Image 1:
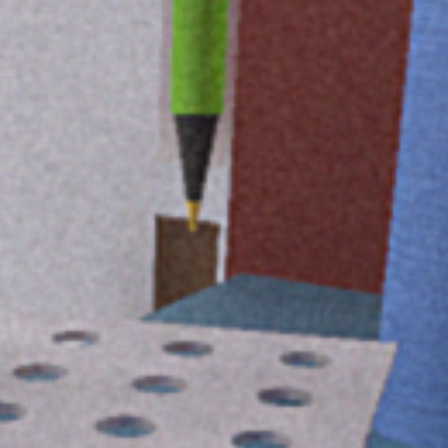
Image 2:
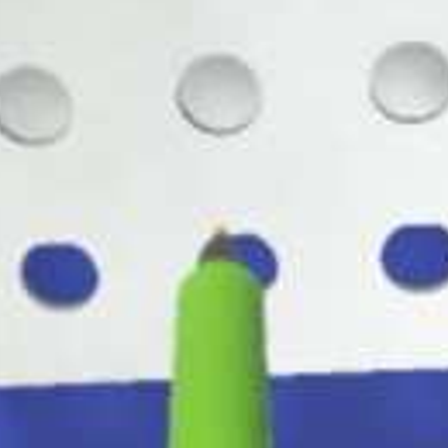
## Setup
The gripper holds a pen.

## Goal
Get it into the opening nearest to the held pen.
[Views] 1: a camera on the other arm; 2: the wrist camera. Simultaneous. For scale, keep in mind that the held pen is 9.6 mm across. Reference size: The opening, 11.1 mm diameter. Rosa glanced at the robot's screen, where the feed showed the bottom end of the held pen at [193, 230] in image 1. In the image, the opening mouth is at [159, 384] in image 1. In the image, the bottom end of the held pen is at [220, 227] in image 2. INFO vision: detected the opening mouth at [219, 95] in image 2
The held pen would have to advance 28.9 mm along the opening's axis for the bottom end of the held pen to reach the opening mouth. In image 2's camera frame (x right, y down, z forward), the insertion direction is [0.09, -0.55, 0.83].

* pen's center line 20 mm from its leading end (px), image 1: [196, 112]
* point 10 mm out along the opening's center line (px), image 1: [161, 333]
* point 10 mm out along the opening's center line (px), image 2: [211, 126]
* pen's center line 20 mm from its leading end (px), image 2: [220, 302]
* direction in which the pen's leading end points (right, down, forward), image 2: [0.00, -0.52, 0.86]
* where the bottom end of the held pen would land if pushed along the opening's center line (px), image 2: [241, 128]
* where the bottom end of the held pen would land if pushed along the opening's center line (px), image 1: [186, 383]
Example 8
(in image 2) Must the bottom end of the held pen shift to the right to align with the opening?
no
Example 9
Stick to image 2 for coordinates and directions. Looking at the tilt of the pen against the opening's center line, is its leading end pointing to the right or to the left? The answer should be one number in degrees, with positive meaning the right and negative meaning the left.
-5
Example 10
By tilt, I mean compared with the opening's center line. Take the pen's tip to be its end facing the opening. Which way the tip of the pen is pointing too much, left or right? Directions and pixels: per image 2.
It points too much to the left.
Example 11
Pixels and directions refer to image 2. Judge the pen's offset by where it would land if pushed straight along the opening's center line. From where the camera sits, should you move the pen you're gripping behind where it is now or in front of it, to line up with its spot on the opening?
In front
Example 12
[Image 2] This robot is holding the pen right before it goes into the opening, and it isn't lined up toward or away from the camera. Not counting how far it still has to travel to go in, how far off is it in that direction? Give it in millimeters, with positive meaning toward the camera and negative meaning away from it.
-3.7 mm
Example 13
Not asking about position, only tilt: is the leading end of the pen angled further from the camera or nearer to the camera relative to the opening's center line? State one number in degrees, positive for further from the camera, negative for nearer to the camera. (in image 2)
4
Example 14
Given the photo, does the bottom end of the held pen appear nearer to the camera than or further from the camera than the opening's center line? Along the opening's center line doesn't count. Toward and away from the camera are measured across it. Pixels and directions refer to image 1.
further
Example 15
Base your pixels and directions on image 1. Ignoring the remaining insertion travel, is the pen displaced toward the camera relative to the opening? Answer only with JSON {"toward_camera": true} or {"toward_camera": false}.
{"toward_camera": false}
